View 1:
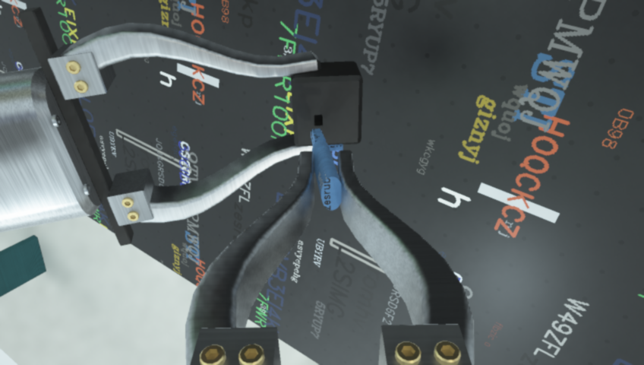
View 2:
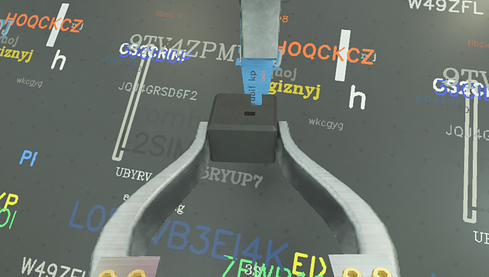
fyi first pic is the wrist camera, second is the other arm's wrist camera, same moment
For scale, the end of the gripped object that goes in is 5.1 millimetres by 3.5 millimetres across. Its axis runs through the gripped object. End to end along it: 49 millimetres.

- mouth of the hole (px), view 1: (318, 120)
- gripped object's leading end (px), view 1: (314, 134)
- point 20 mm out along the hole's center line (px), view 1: (320, 139)
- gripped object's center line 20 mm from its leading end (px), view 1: (320, 155)
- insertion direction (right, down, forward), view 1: [-0.06, -0.52, 0.85]
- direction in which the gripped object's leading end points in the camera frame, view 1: [-0.14, -0.52, 0.84]
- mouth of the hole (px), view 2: (249, 113)
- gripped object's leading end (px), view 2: (256, 103)
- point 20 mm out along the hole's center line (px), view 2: (249, 77)
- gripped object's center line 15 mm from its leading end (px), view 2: (256, 74)
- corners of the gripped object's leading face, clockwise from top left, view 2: (251, 101), (261, 101), (261, 105), (251, 104)
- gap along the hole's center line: 7.5 mm
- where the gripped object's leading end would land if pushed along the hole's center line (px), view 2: (256, 115)
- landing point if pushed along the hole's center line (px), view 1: (314, 127)

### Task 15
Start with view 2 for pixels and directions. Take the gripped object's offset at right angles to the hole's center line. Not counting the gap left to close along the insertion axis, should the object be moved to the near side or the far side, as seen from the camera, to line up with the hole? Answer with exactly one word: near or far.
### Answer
far

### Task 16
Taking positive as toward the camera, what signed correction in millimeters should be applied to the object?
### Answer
-2.4 mm

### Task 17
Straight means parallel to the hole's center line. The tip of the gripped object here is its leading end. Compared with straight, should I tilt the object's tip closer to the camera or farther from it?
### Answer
Farther from the camera.

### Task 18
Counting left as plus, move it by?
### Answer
3.5 mm

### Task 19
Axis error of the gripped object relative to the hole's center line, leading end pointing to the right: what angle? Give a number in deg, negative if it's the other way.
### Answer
0

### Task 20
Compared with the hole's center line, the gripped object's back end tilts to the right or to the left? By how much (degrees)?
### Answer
0°

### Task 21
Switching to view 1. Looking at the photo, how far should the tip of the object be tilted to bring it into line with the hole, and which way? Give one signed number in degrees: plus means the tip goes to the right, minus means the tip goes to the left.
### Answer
5°

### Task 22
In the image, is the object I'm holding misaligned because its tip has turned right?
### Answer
No

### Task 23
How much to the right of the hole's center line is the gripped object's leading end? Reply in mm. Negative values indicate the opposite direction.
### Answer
-2.5
